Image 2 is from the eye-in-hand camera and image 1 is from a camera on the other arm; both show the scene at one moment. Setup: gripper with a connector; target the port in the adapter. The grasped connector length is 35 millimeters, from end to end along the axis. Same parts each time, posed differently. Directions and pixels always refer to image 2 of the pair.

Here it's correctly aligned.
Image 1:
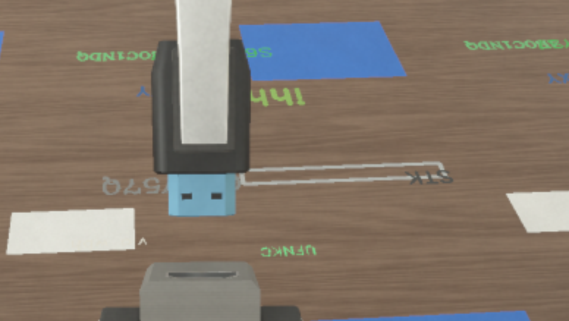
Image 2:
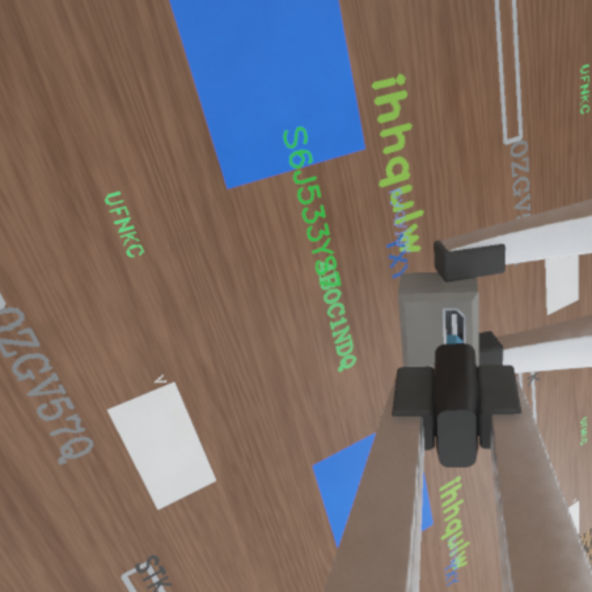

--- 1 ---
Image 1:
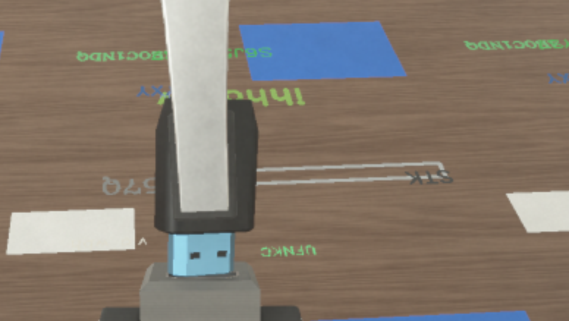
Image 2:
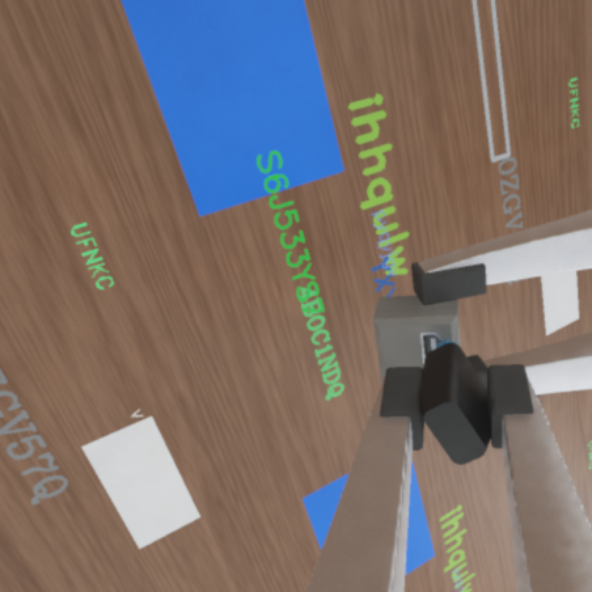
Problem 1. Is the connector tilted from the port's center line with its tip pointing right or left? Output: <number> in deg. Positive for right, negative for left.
1.0
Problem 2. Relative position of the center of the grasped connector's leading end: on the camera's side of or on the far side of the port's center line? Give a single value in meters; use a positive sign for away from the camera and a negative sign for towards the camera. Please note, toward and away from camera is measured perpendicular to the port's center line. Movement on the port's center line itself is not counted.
-0.001
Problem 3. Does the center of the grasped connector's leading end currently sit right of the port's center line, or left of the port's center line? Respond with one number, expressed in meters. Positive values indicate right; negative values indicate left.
0.006
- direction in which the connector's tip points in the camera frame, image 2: [0.04, -0.45, 0.89]

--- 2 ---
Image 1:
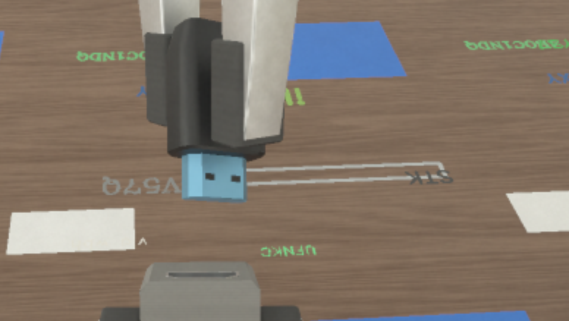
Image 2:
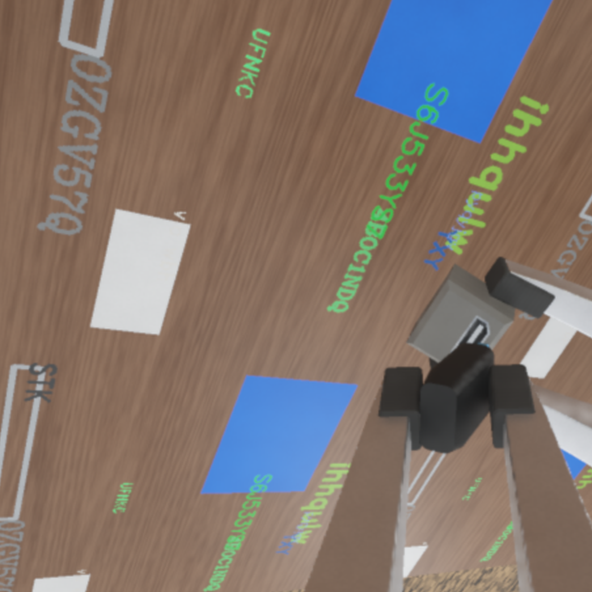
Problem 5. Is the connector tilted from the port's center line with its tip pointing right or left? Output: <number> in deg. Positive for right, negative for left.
13.6
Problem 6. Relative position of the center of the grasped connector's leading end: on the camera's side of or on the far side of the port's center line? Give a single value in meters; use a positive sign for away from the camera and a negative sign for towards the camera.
-0.001
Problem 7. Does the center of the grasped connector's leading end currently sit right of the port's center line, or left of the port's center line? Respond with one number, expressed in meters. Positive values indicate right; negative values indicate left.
0.005
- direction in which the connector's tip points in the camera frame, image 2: [0.36, -0.29, 0.88]

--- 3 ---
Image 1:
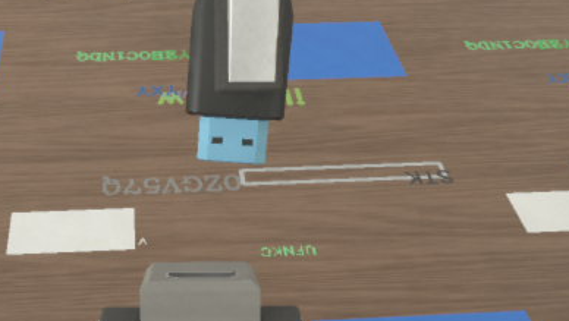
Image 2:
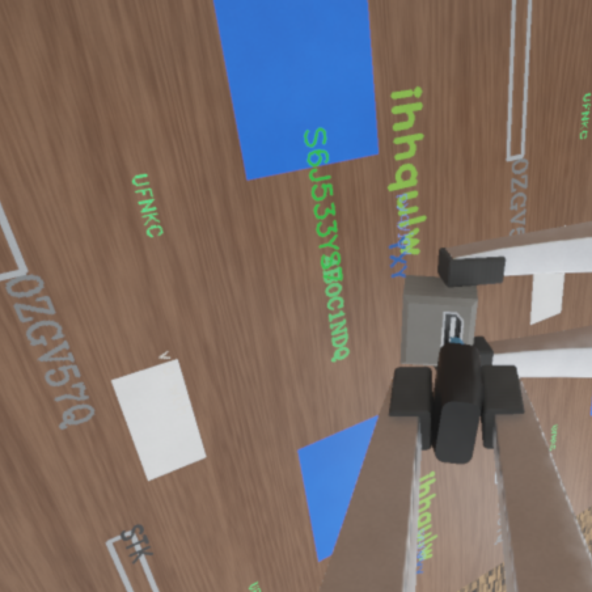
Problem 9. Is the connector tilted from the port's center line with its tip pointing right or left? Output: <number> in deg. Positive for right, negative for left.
-0.4
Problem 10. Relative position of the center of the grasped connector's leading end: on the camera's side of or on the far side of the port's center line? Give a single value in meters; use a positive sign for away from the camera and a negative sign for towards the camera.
-0.006
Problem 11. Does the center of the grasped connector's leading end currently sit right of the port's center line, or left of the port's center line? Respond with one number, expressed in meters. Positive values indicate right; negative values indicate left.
0.001
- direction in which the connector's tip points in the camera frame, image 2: [0.00, -0.44, 0.90]

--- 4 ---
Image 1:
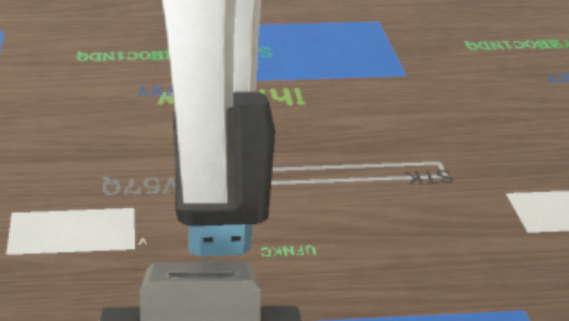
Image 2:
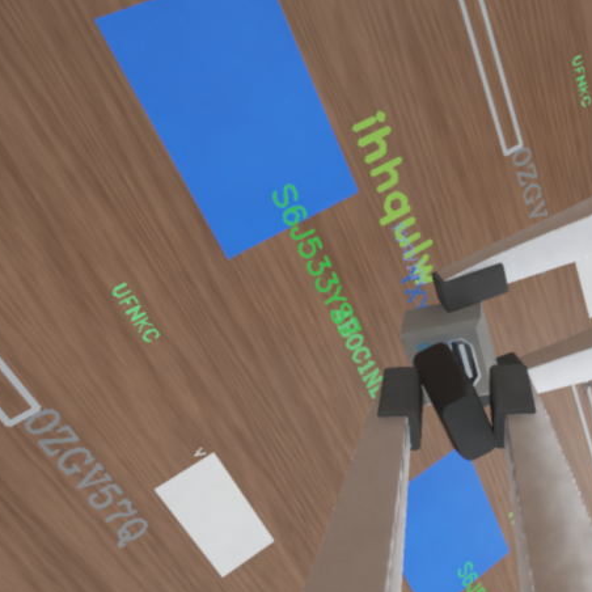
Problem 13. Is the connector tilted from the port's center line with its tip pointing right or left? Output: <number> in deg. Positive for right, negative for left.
-16.6
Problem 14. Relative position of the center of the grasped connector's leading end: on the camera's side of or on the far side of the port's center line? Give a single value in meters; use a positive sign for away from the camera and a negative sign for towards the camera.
-0.002
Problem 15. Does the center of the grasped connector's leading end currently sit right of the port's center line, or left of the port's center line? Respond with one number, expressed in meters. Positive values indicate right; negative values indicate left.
-0.009
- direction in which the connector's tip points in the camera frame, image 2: [-0.25, -0.39, 0.89]
